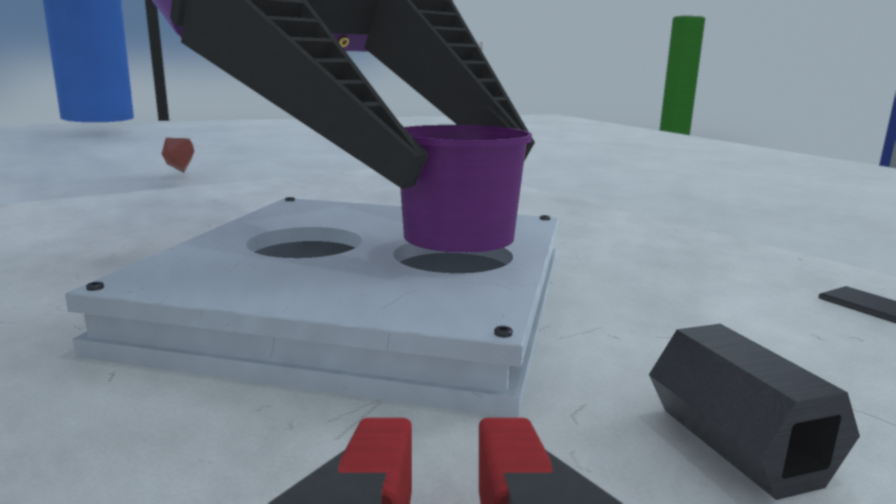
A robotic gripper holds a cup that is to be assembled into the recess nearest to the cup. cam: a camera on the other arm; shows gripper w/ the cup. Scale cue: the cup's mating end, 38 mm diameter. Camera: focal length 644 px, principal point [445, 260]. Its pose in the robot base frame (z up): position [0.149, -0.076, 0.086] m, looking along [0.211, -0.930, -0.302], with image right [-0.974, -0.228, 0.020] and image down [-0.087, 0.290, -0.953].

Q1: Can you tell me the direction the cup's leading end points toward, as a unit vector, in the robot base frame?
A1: [0.00, 0.00, -1.00]
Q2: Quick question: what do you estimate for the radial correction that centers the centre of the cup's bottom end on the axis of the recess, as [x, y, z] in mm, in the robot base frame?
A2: [2.1, -1.4, 0.0]
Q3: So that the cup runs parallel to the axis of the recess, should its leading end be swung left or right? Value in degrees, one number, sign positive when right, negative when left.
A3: 0
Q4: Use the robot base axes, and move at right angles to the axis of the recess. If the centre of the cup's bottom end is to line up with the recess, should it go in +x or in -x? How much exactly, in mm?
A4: +x, 2.1 mm
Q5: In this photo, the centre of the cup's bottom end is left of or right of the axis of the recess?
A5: Right
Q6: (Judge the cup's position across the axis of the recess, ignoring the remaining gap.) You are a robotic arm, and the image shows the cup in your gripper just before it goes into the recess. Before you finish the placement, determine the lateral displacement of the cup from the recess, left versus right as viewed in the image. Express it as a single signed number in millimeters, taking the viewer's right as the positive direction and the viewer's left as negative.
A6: +1.8 mm
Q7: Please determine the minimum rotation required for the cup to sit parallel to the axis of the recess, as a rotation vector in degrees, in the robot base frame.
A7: [0, 0, 0]
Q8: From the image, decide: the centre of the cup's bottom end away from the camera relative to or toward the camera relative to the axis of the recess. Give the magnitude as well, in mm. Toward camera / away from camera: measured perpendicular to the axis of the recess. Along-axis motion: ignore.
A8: Toward, 1.8 mm
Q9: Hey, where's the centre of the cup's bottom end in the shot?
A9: [458, 236]
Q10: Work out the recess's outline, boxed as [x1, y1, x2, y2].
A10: [393, 238, 513, 273]
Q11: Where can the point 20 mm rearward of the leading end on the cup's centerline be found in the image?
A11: [460, 179]
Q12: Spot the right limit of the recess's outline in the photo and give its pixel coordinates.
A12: [512, 255]
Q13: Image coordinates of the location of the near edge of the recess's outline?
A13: [452, 273]
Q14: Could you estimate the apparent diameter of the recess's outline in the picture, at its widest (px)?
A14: 120 px
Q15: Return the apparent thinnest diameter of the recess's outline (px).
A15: 35 px
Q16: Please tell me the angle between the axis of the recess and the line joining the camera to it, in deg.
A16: 73 degrees
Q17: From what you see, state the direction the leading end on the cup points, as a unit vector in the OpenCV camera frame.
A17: [-0.02, 0.95, 0.30]
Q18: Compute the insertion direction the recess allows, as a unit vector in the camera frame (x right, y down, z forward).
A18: [-0.02, 0.95, 0.30]
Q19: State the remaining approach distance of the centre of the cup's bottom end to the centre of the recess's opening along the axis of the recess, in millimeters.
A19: 6.9 mm
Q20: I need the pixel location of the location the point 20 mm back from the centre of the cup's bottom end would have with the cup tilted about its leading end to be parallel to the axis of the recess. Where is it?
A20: [460, 179]
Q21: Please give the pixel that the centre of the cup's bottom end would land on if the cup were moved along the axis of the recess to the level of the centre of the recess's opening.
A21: [458, 255]
